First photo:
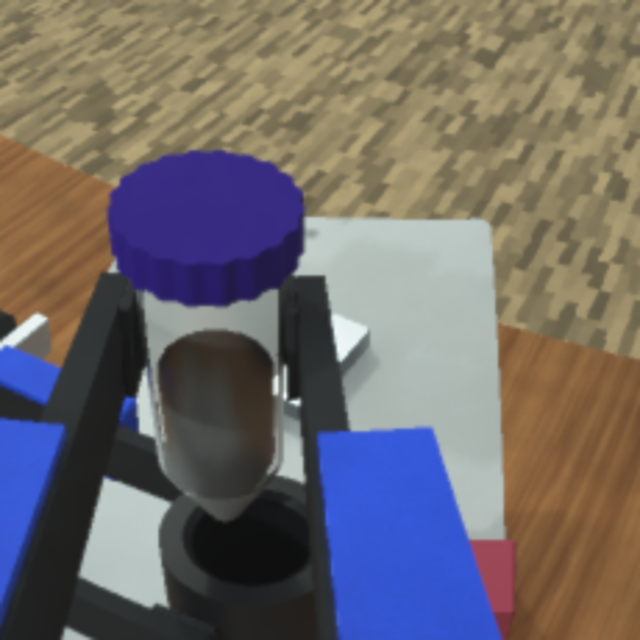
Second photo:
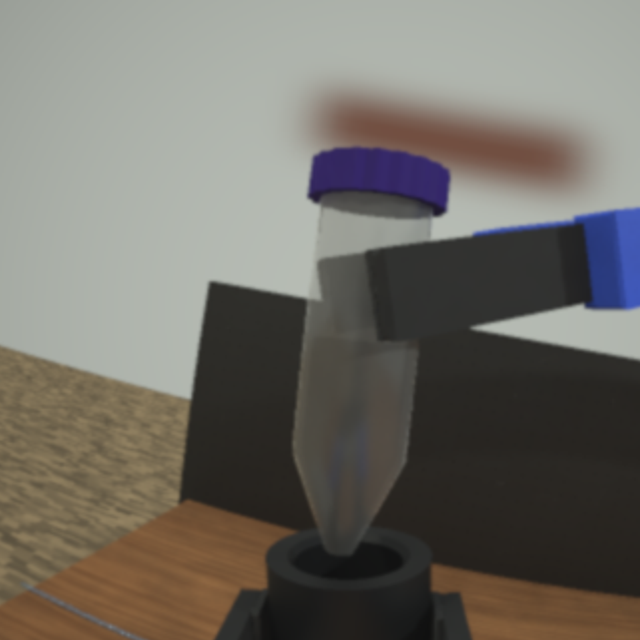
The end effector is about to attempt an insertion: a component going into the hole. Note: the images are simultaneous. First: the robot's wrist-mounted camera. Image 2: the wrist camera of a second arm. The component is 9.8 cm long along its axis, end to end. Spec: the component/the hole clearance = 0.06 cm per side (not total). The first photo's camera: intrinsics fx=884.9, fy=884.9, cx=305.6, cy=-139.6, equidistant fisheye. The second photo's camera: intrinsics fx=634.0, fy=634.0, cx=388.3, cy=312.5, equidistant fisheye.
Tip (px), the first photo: [225, 510]
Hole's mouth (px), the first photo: [252, 535]
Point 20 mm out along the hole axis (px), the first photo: [250, 483]
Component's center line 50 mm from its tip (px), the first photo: [216, 381]
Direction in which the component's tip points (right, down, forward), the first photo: [-0.02, 0.97, 0.24]
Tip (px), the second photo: [339, 550]
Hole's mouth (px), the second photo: [348, 554]
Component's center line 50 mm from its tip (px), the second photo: [359, 358]
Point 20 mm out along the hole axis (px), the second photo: [347, 484]
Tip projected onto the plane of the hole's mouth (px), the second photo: [339, 565]
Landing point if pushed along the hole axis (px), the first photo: [226, 520]
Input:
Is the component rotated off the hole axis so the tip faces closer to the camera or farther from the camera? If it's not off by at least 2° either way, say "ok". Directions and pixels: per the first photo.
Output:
Farther
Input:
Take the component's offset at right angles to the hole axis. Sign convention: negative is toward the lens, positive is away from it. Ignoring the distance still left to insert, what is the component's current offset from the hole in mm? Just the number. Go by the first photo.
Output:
5.3
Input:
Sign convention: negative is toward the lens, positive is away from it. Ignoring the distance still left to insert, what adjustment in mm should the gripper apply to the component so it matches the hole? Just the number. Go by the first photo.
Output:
-5.3
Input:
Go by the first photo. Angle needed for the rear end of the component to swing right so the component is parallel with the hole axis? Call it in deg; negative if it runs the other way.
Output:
0
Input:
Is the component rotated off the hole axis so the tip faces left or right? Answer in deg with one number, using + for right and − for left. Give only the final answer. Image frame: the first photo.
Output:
0
